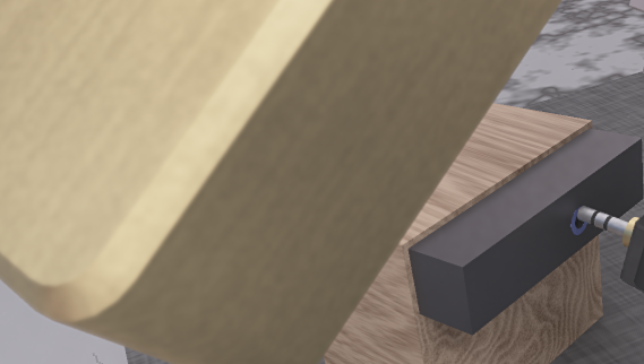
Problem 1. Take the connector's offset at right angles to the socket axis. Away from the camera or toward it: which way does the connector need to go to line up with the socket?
away
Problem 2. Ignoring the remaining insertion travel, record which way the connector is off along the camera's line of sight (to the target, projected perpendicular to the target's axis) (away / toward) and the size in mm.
Toward, 1.4 mm
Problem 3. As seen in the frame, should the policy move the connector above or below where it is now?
Below
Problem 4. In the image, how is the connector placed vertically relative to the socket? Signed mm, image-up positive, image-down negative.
+1.9 mm
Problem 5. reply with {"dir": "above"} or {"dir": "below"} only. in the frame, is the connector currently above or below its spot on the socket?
{"dir": "above"}
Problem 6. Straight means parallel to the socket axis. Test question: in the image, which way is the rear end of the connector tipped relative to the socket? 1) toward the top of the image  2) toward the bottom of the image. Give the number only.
2
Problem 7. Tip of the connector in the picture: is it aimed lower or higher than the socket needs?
higher
